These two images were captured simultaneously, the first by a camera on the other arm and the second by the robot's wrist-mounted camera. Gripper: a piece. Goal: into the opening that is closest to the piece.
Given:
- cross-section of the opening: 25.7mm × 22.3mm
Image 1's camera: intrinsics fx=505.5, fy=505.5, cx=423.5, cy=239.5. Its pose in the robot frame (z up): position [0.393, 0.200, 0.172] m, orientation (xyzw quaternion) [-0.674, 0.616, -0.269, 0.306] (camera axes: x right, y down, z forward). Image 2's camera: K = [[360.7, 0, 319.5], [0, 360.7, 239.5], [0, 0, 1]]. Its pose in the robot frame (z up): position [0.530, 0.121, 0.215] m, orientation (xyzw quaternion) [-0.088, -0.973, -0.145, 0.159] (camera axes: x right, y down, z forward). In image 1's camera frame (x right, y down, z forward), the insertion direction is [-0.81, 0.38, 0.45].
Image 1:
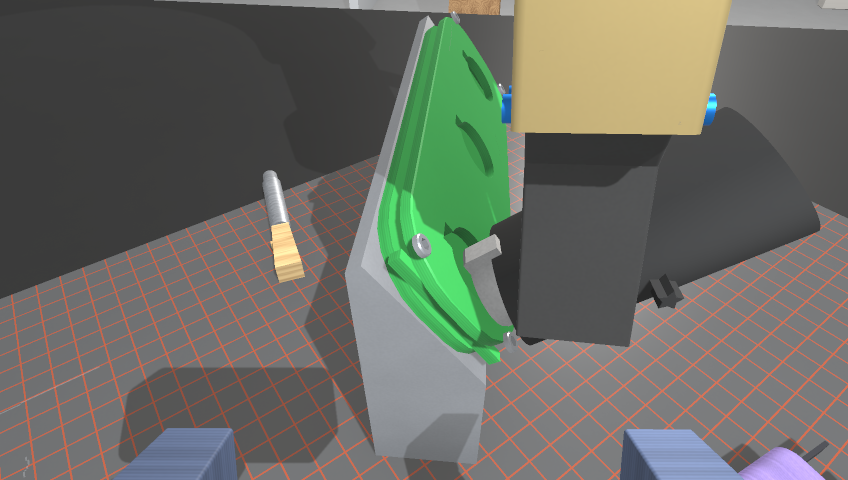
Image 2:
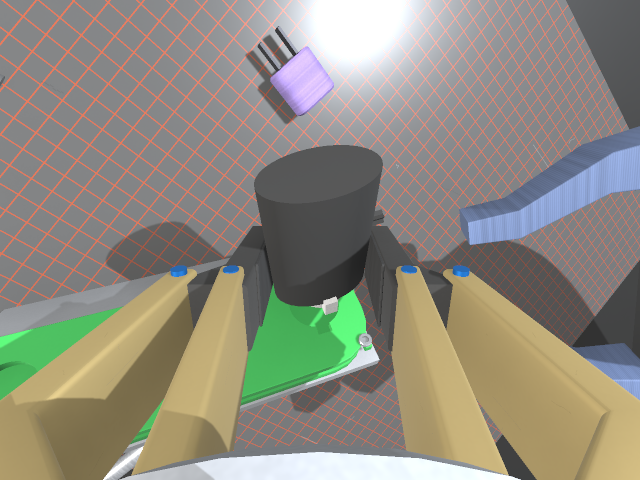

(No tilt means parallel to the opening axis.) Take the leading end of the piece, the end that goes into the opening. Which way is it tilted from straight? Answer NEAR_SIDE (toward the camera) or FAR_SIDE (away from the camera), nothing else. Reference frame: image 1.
NEAR_SIDE

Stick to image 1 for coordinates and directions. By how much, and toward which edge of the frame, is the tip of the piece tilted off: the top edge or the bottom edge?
3° toward the bottom edge

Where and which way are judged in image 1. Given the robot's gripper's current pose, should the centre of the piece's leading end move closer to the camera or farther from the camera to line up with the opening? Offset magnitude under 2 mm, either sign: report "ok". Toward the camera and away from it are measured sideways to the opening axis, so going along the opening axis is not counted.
ok
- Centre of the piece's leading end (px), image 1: (489, 290)
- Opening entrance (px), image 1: (474, 264)
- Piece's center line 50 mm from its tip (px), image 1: (674, 205)
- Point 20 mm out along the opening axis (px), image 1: (540, 236)
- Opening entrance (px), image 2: (314, 303)
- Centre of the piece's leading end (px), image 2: (320, 287)
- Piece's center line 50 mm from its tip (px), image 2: (320, 215)
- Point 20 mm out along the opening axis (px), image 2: (318, 279)
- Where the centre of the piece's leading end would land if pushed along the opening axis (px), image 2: (319, 288)
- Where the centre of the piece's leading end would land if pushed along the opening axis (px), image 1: (486, 291)

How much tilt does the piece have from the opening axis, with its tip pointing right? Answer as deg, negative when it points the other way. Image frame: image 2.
5
